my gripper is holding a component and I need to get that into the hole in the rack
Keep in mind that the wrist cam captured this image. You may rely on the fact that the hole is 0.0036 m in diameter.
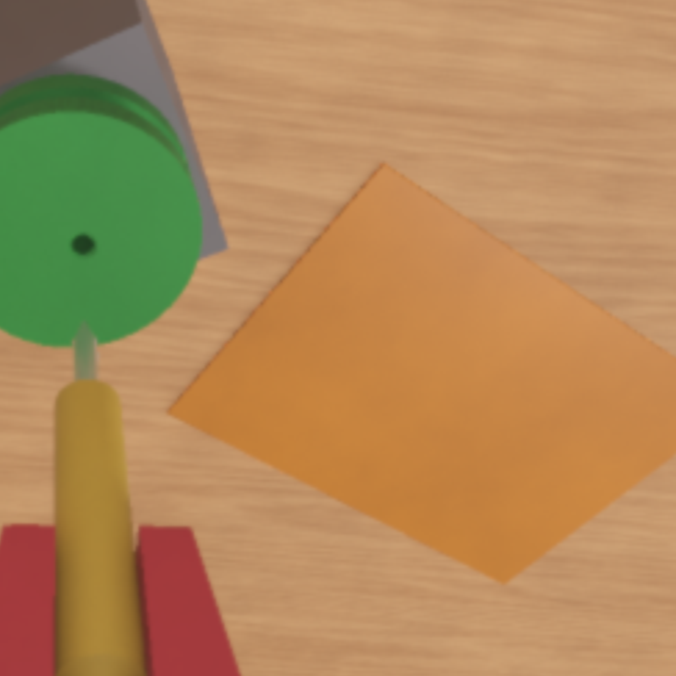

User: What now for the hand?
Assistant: It's lined up and straight, so push it straight in.

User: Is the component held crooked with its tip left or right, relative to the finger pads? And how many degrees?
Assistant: 0 degrees

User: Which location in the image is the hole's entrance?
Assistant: (82, 246)

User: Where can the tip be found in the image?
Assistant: (83, 322)

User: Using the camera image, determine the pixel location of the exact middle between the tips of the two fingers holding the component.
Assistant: (95, 543)

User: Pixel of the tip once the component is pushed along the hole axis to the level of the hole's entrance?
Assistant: (82, 245)

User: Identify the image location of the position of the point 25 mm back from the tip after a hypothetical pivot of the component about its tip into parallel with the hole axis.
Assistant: (86, 443)
